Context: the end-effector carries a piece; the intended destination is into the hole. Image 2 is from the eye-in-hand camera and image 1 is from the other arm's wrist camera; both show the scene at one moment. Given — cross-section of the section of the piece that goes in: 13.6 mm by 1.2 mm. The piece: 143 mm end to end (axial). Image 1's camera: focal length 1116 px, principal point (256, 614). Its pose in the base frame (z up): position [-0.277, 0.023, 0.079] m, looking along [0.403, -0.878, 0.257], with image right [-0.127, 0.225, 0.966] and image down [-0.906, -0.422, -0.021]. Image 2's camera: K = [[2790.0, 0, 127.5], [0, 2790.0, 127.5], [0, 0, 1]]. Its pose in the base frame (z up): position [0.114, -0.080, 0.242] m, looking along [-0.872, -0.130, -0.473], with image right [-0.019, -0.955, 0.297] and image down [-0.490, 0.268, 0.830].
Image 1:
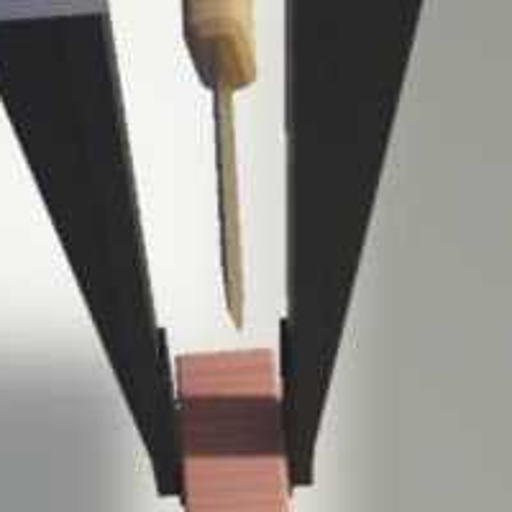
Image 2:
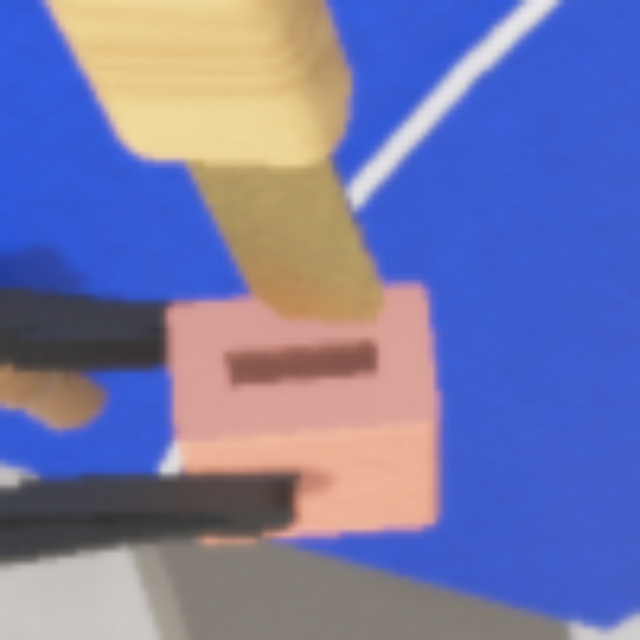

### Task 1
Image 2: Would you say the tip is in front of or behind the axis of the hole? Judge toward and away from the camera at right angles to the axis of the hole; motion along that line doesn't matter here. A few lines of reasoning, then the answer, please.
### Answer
Image 2: tip at (329, 319), hole at (301, 362)
Image 1: tip at (234, 321), hole at (228, 396)
Let g be the gap along the axis, d the offset away from image 2's camera, and s the offset to the right in image 2
s ≈ 3.4 mm
In image 2 it looks 4.1 mm out along the axis: 0.36 g + 0.93 d - 0.01 s = 4.1
In image 1 it looks 13.2 mm out along the axis: 0.86 g - 0.51 s = 13.2
Solving: g = 17.4 mm, d = -2.3 mm
So: in front
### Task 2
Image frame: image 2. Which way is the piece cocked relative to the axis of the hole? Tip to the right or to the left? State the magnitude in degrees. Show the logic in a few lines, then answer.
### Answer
Tip at (329, 319)
50 mm back along its center line: (243, 124)
If it were straight, that would be at (313, 102)
The difference has a component of 70.8 px to the left
At about 11.48 px/mm, that's 70.8 / 11.48 = 6.2 mm
Its tail end leans asin(6.2 / 50) = 7° that way, so its tip points to the right
So: right, 7 deg
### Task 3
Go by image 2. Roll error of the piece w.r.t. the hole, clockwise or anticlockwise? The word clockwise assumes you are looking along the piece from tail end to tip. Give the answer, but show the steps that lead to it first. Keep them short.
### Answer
Across its tip, its midline runs from (285, 316) to (374, 322)
Matched to the hole, that would run from (285, 325) to (374, 313)
So it's rolled about 12° clockwise
So: clockwise
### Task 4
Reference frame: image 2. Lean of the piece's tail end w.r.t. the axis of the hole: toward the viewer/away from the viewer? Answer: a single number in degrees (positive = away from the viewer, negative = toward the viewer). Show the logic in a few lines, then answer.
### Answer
Tip at (329, 319)
50 mm back along its center line: (243, 124)
If it were straight, that would be at (313, 102)
The difference has a component of 13.2 px toward the viewer
At about 10.26 px/mm, that's 13.2 / 10.26 = 1.3 mm
Its tail end leans asin(1.3 / 50) = 1° that way, so its tip points away from the viewer
So: -1
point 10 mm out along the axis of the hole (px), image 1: (224, 346)
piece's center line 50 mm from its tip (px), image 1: (222, 79)
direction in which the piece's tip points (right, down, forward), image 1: [0.05, 0.98, -0.21]
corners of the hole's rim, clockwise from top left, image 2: (224, 351), (375, 338), (378, 374), (227, 386)
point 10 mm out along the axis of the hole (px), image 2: (297, 328)
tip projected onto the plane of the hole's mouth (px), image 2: (334, 379)
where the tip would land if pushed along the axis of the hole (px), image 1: (241, 405)
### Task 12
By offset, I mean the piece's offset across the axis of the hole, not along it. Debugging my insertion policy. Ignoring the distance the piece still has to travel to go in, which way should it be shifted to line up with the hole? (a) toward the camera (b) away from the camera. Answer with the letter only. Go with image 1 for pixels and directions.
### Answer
a
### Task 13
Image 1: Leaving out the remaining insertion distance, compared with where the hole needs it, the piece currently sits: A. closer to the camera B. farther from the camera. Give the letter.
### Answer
B
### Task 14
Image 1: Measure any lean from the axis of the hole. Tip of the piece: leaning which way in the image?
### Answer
Left
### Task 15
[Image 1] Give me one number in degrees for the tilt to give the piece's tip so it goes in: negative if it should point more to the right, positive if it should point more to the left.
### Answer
-2°
